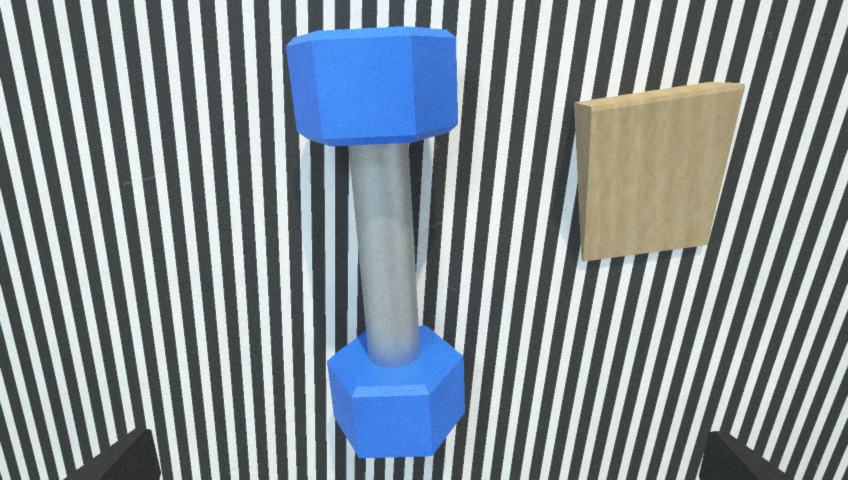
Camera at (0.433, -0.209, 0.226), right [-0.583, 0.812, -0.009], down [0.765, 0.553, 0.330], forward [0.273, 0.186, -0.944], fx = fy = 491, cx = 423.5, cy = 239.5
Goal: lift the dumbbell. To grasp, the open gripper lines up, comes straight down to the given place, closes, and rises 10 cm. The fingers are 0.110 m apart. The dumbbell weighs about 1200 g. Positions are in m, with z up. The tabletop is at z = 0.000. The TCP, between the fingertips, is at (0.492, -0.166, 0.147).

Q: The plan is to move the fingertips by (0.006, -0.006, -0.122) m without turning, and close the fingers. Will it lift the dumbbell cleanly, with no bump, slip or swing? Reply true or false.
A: true

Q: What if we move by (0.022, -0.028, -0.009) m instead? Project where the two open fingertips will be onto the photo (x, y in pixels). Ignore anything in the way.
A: (20, 425) and (517, 427)

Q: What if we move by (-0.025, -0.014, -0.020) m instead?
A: (195, 282) and (697, 282)

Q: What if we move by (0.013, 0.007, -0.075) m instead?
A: (268, 328) and (577, 328)

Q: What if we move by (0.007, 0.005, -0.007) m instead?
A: (181, 460) and (681, 463)
